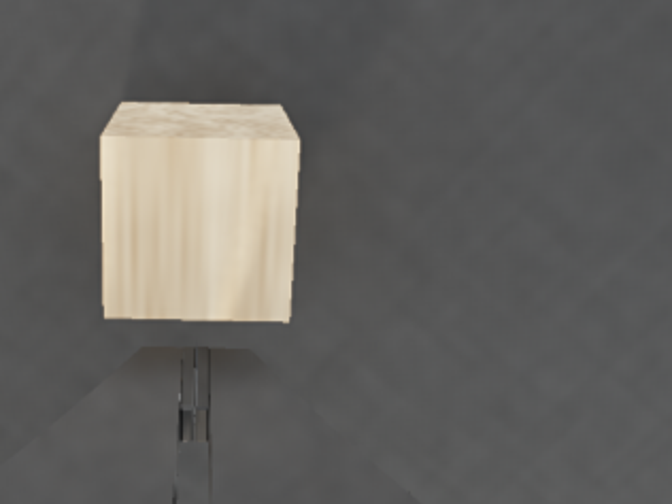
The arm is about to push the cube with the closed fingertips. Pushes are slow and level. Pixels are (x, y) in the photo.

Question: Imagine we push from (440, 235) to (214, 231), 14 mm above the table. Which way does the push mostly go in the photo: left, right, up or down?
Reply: left

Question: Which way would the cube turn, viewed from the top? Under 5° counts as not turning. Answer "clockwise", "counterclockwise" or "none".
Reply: clockwise
